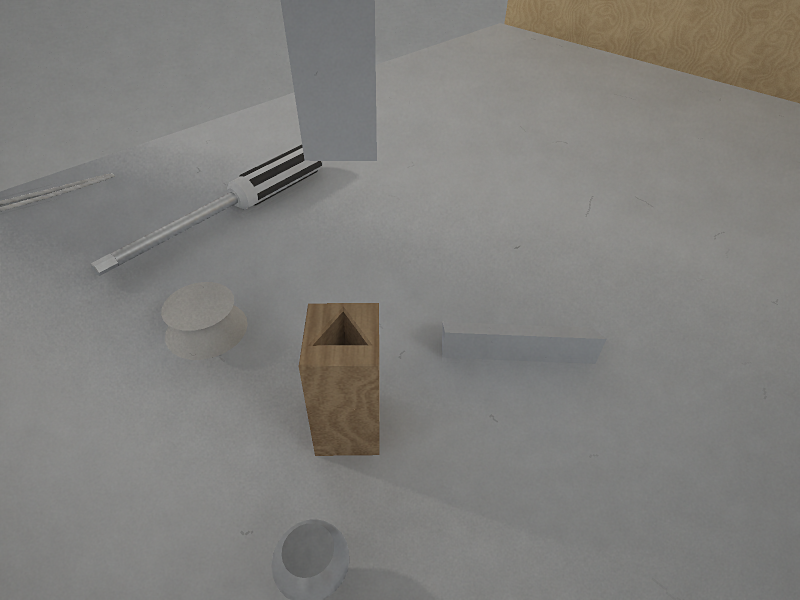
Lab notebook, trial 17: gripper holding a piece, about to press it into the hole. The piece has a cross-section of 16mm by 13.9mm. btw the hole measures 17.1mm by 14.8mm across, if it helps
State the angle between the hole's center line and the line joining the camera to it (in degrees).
43
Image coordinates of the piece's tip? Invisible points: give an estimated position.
[341, 148]
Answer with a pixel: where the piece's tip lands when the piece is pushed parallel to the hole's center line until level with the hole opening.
[353, 331]
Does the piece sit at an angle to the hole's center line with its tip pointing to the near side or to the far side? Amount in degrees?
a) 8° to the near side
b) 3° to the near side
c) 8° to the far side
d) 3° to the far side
c
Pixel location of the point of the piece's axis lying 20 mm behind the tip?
[335, 61]
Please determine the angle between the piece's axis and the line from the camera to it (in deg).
55
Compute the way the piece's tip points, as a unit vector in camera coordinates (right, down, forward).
[-0.02, 0.61, 0.79]
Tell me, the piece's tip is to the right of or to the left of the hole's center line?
right
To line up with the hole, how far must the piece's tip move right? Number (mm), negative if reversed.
-4
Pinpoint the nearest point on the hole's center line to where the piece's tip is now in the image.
[325, 148]
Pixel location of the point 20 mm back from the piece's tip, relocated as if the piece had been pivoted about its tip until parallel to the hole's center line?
[336, 55]
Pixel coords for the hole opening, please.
[341, 331]
